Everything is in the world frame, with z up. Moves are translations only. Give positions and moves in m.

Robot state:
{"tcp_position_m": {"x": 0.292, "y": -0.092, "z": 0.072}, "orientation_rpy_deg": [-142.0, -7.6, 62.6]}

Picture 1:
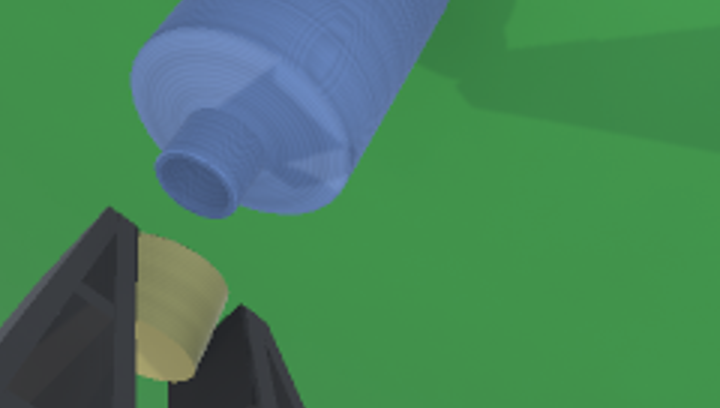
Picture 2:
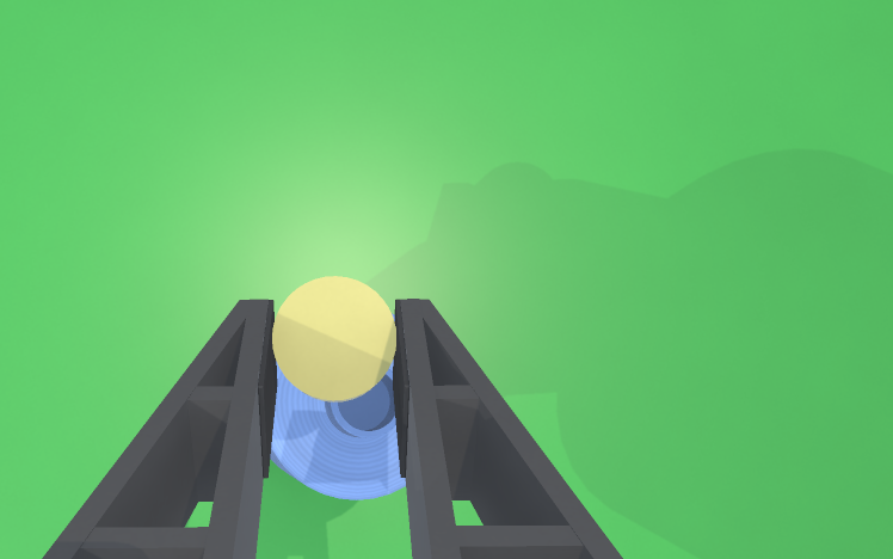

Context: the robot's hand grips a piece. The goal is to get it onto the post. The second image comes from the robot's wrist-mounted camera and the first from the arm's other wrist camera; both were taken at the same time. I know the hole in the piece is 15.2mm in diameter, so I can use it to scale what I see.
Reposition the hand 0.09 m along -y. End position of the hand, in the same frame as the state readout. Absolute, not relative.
{"x": 0.292, "y": -0.182, "z": 0.072}
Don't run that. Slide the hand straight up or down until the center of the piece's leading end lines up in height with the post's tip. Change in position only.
{"x": 0.000, "y": 0.000, "z": -0.008}
